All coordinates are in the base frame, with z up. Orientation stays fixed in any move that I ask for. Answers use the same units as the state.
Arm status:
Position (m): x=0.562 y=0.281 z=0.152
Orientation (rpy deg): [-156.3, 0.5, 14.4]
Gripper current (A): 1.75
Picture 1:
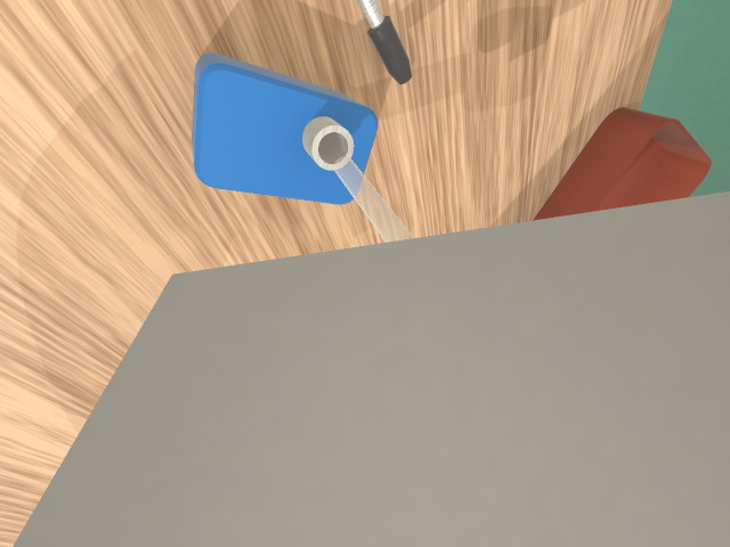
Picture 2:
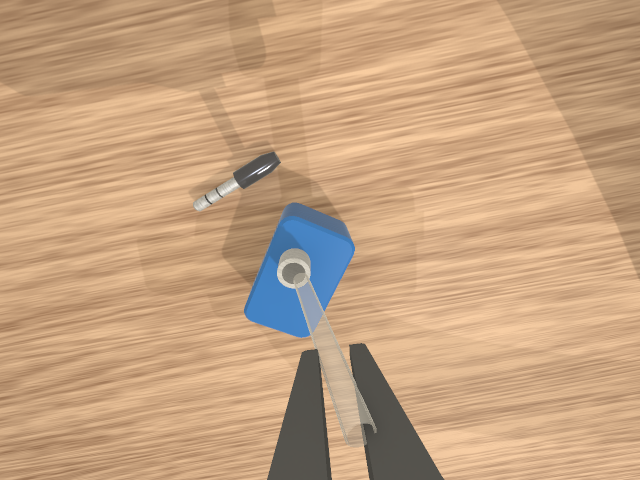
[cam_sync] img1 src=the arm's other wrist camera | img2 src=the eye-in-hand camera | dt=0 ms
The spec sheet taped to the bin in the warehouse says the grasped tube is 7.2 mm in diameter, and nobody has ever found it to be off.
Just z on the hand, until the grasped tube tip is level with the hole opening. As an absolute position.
x=0.562 y=0.281 z=0.144
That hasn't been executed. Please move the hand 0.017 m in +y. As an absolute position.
x=0.562 y=0.298 z=0.152
